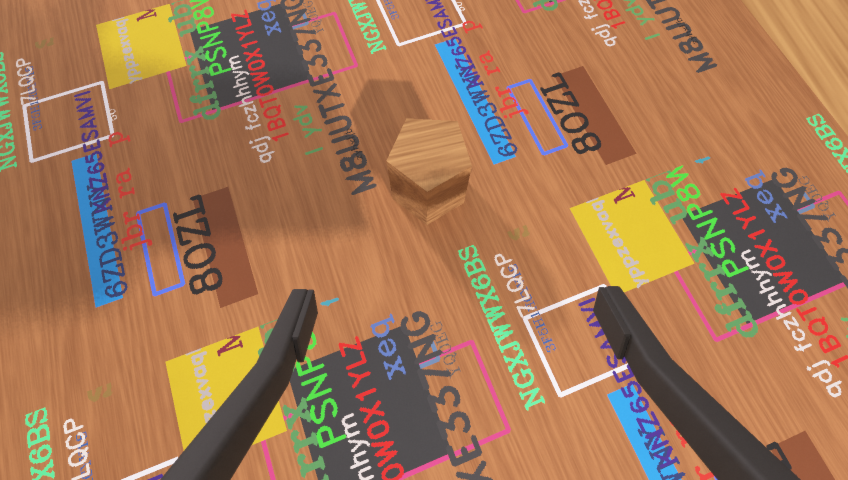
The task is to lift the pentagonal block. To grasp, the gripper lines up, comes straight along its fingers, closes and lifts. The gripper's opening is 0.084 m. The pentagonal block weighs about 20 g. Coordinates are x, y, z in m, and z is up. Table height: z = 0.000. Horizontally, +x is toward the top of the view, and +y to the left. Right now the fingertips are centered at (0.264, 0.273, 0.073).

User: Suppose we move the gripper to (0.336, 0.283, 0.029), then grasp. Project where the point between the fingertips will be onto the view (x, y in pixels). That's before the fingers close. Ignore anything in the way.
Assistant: (423, 157)

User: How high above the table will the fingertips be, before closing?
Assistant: 0.029 m

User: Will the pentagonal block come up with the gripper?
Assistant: Yes.
